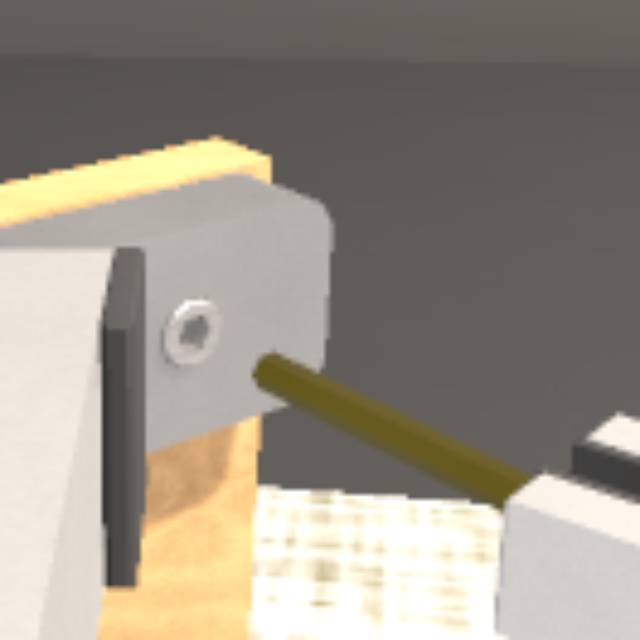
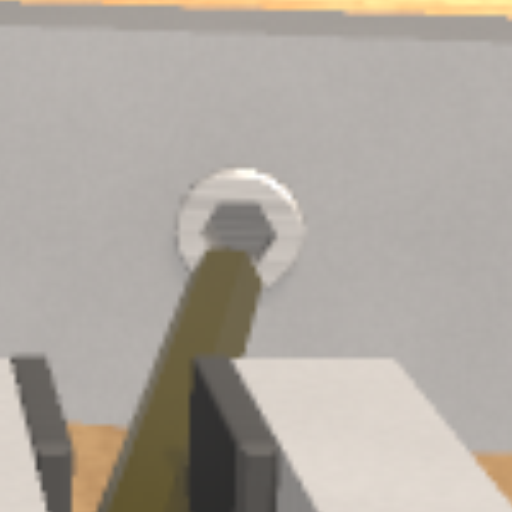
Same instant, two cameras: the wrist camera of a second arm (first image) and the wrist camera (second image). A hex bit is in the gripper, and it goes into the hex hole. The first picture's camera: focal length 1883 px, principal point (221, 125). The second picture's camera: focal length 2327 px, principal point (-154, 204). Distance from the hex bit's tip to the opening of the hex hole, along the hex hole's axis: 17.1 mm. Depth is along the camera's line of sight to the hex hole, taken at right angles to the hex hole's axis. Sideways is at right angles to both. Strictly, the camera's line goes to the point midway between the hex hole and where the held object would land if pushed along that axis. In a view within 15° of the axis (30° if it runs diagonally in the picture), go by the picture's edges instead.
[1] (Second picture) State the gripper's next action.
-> It's lined up and straight, so slide it straight in.
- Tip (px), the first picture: (265, 369)
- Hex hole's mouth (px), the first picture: (194, 334)
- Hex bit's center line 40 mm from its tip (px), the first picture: (455, 464)
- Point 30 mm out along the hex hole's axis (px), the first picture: (321, 398)
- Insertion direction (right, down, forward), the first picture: [-0.65, -0.24, 0.72]
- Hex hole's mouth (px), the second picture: (238, 234)
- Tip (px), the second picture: (225, 279)
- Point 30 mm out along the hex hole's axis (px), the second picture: (209, 319)
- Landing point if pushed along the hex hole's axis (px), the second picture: (240, 234)
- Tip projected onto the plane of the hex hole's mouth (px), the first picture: (195, 334)
